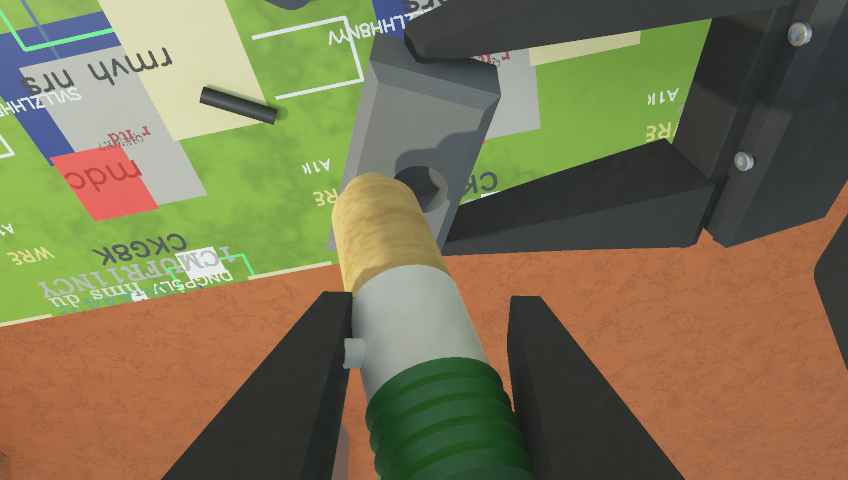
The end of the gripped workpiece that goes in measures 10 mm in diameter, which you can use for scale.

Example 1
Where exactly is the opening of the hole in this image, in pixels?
(419, 190)

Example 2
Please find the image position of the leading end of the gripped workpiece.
(369, 194)

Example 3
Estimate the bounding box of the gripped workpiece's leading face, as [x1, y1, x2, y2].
[344, 172, 394, 215]

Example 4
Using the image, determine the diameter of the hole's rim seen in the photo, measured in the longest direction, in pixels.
57

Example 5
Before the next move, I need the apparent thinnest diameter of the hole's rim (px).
47

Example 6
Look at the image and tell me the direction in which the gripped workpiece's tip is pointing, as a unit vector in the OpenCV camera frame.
[-0.24, -0.60, 0.76]

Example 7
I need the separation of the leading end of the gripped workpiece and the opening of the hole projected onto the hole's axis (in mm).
6.5

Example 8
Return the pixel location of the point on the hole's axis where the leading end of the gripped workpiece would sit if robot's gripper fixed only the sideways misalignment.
(418, 209)

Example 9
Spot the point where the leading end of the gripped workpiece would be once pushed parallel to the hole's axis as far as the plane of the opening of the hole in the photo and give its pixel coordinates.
(372, 175)

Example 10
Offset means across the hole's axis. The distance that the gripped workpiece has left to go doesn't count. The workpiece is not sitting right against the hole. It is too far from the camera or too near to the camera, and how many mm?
Too near to the camera, by 2.3 mm.

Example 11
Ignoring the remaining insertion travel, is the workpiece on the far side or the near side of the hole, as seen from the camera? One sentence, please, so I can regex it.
It is on the near side.

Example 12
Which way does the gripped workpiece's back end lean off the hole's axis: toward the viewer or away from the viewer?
toward

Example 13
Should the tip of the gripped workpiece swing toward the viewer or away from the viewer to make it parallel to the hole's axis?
toward

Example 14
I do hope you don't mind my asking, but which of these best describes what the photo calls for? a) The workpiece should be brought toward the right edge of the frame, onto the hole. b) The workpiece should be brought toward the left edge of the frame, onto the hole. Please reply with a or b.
a

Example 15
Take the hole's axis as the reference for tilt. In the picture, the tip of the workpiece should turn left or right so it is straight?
right

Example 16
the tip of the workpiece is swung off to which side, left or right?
left

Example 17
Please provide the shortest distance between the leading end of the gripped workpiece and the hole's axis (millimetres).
9.7
